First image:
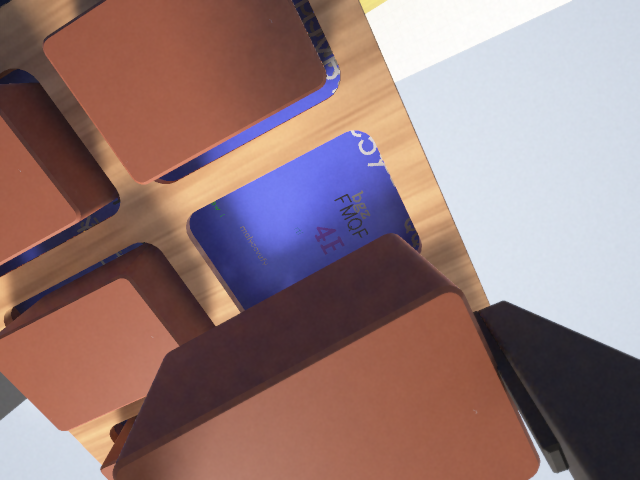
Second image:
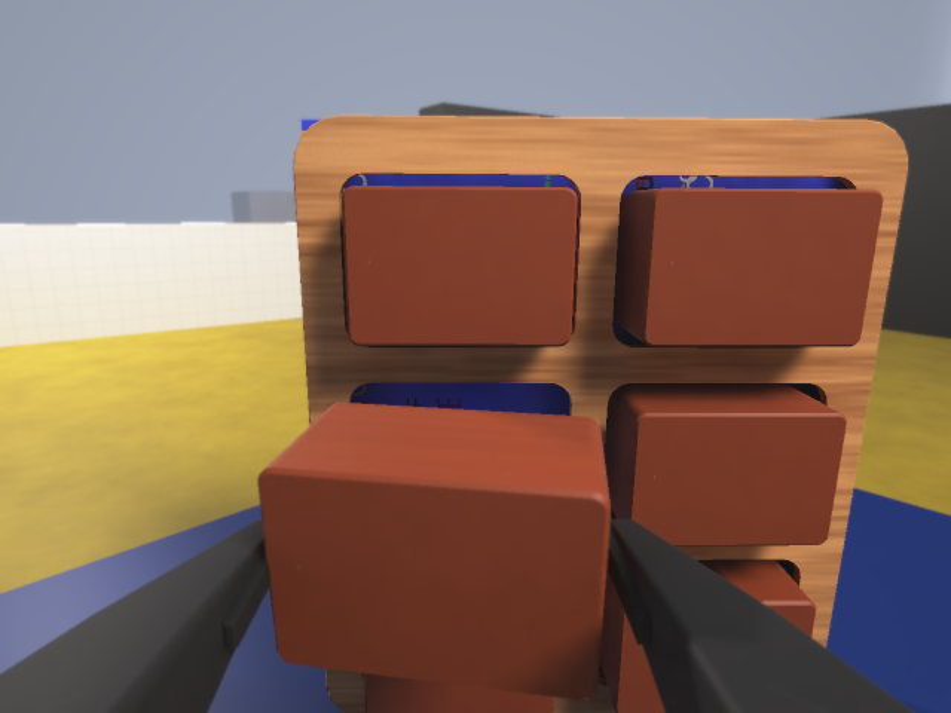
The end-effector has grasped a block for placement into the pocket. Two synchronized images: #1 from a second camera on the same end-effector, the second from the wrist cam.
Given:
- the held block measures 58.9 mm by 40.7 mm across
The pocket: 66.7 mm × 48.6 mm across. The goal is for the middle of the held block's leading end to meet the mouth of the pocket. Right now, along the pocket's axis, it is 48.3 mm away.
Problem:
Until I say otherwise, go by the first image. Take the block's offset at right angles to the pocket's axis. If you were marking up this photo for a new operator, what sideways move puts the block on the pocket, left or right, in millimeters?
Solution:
Left, 6.4 mm

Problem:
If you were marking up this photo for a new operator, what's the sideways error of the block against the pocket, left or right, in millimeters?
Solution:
Right, 6.4 mm

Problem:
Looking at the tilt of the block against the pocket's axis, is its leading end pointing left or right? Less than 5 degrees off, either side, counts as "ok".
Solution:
Left

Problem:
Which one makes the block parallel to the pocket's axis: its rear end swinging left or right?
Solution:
Left

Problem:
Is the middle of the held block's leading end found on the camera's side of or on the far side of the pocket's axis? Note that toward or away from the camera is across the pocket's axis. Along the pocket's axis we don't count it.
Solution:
Far side

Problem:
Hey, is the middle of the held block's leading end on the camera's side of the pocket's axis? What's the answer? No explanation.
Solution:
No

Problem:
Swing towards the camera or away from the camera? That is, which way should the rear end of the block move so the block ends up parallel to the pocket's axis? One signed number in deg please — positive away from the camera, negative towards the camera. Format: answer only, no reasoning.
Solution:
7.3

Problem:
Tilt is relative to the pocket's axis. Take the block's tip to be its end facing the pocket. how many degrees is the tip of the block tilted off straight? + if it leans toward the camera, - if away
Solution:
-7.3°

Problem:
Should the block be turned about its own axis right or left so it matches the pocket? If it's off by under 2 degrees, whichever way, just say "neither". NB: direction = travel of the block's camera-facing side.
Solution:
neither

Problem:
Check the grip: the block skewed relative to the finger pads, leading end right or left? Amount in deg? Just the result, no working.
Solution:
Left, 9.5 degrees
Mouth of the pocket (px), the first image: (305, 238)
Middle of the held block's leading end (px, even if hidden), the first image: (320, 362)
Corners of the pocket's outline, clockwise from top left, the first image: (177, 220), (365, 121), (428, 256), (255, 334)
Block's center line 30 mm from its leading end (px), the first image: (340, 461)
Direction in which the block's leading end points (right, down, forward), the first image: [-0.13, -0.26, 0.96]
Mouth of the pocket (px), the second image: (460, 459)
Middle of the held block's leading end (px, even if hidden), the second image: (460, 493)
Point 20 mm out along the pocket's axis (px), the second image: (460, 488)
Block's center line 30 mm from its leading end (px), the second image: (431, 579)
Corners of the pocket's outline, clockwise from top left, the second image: (347, 382), (572, 382), (565, 530), (354, 530)
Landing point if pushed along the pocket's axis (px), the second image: (461, 419)
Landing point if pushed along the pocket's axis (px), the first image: (322, 270)
